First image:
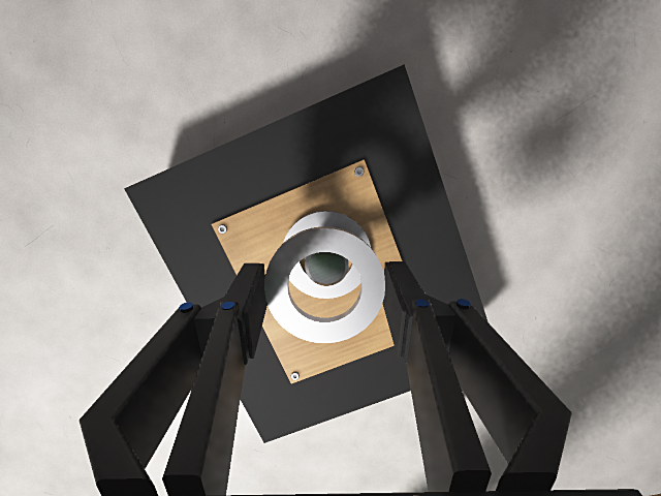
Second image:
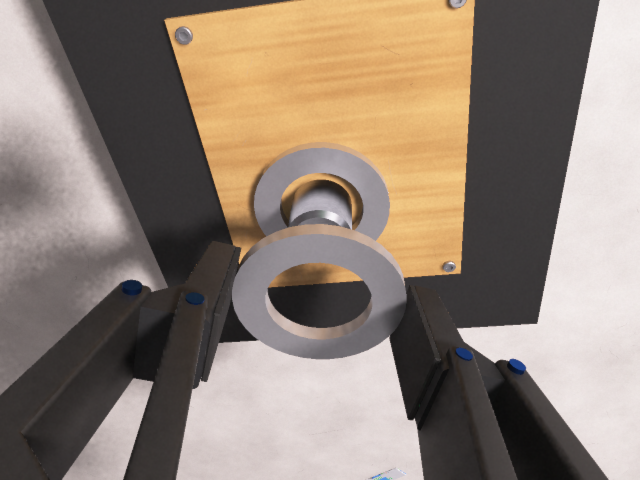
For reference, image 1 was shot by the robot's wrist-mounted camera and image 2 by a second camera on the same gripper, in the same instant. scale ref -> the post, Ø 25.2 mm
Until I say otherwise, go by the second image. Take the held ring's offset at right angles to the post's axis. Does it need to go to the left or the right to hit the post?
left
